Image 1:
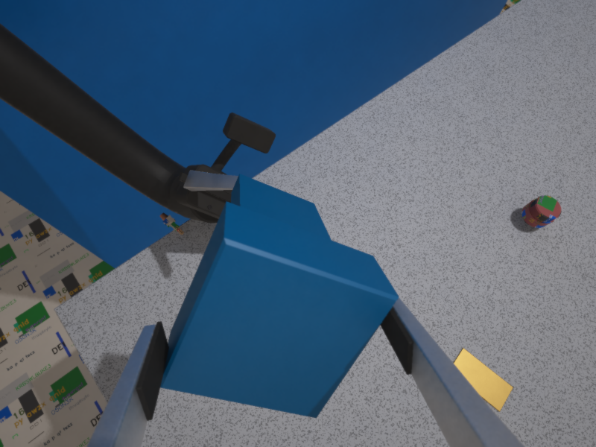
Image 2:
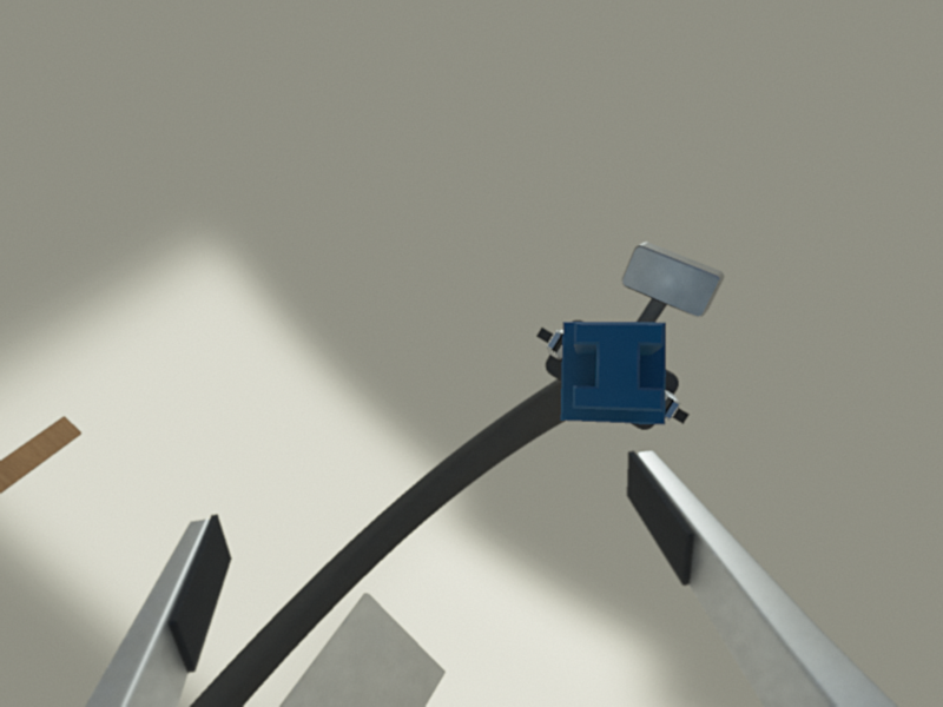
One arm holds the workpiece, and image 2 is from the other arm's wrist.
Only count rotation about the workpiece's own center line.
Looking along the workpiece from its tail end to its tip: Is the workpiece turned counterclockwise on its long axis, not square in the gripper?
no
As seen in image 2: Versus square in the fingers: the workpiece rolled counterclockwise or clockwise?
counterclockwise
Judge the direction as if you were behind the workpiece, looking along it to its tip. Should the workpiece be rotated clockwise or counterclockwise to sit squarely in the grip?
counterclockwise
